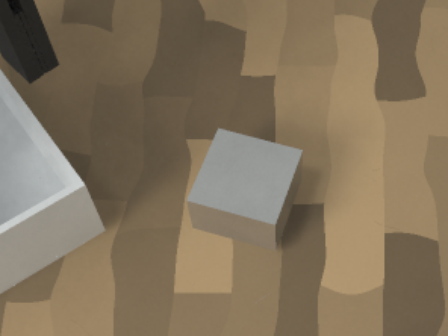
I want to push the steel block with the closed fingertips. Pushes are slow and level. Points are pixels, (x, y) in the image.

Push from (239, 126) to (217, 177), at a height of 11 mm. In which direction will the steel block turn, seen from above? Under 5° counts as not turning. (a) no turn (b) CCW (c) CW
b
